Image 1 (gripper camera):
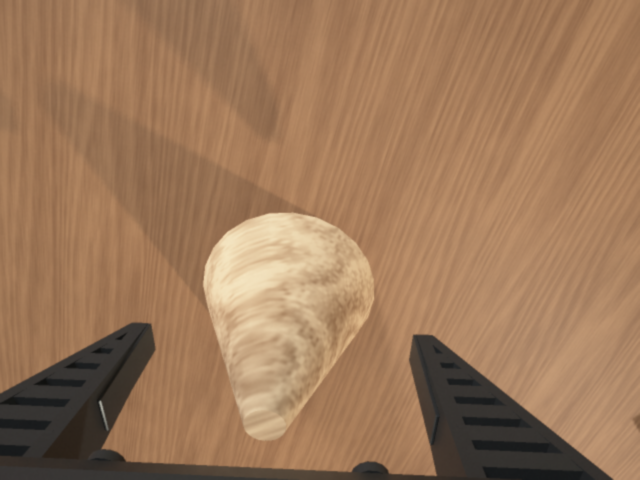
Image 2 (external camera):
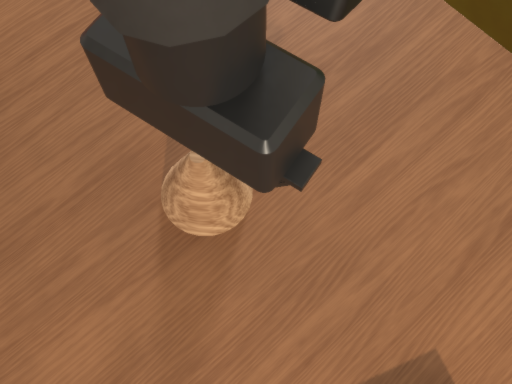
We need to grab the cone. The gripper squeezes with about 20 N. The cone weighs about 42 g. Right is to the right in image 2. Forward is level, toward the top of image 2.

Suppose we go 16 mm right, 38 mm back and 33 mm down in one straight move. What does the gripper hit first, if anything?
The cone
